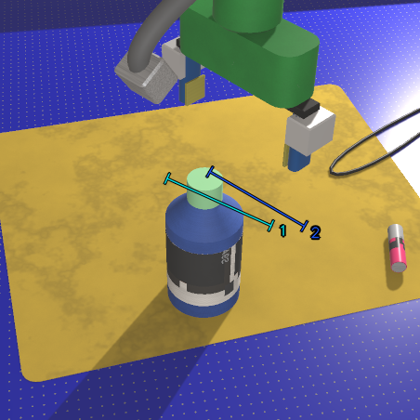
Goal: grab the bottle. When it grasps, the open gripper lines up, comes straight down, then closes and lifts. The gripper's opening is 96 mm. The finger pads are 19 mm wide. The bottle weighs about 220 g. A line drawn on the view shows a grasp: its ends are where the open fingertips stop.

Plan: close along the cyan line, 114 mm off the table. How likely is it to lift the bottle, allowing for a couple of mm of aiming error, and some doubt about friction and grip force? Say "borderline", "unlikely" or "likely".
likely
